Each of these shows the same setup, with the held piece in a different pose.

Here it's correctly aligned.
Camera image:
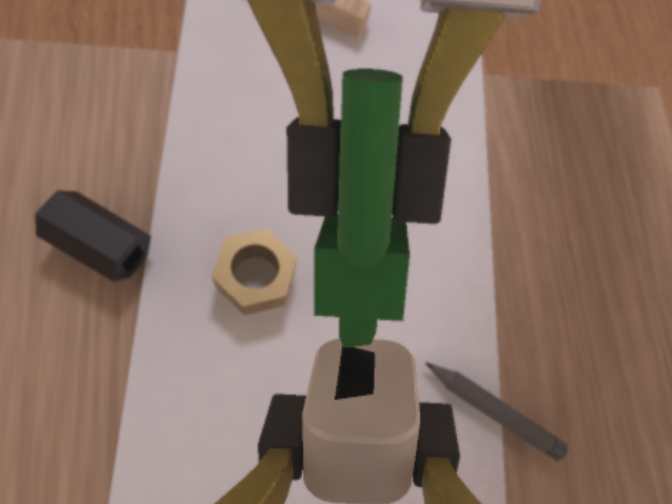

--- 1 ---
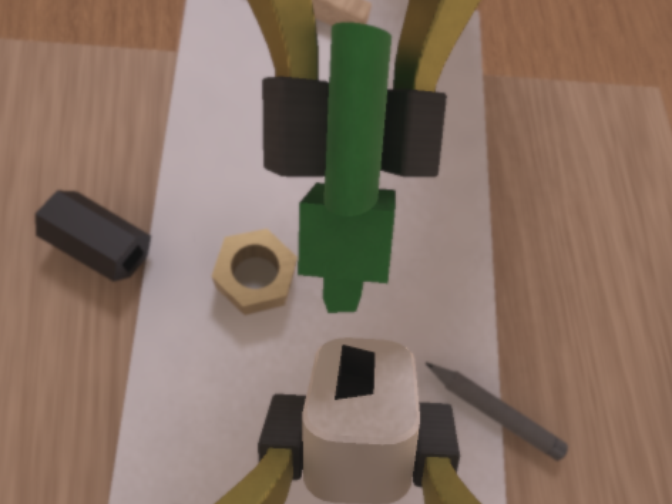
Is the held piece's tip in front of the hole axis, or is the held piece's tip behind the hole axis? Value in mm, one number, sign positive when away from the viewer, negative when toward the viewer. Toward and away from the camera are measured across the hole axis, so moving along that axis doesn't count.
2.0

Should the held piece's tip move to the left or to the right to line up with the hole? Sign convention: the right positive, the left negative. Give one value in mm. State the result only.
3.5

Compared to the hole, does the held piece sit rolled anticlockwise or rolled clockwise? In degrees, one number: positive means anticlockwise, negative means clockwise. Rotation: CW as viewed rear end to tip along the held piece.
-2

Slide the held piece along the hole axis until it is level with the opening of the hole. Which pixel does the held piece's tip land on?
(342, 365)

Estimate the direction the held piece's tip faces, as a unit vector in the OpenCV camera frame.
[-0.09, 0.92, 0.39]

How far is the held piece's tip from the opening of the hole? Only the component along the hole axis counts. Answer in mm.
18.5 mm

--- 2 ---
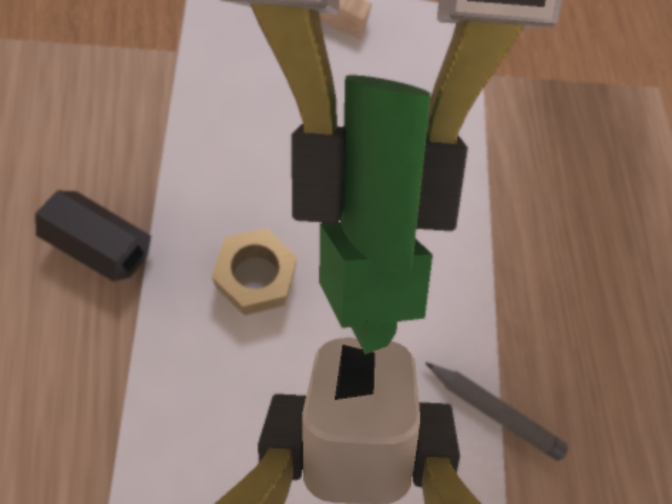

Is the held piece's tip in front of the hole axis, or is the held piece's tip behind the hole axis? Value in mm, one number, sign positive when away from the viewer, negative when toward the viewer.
0.6

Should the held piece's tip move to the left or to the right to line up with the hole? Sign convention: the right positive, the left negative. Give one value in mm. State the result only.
-2.0

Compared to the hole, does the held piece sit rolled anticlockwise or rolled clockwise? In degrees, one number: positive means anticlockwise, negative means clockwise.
19

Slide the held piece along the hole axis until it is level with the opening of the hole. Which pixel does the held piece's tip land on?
(364, 369)

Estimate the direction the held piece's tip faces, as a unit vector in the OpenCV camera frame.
[-0.07, 0.88, 0.46]

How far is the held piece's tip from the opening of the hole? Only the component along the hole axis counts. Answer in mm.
10.4 mm
